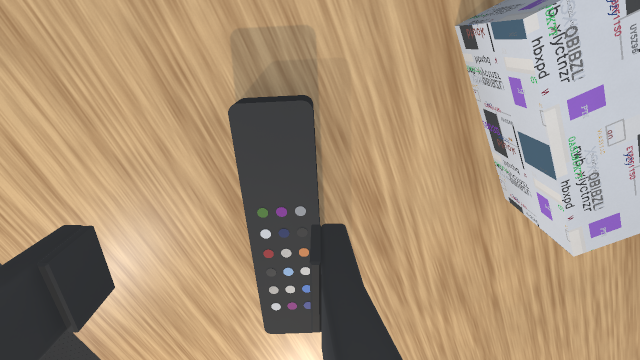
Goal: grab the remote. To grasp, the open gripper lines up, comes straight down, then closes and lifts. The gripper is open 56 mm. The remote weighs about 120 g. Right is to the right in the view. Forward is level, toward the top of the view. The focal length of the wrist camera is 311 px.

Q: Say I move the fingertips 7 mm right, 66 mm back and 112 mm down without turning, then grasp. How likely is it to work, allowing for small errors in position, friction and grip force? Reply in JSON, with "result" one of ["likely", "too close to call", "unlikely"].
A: {"result": "likely"}

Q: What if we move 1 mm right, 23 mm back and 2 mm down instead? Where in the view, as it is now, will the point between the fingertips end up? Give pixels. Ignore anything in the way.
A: (225, 313)

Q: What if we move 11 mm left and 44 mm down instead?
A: (217, 186)

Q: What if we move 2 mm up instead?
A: (205, 262)

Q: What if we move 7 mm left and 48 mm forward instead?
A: (141, 69)

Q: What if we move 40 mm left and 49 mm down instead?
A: (151, 182)

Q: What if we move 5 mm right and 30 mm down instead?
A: (249, 203)

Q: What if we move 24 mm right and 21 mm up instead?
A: (289, 318)

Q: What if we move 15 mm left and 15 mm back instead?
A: (166, 298)
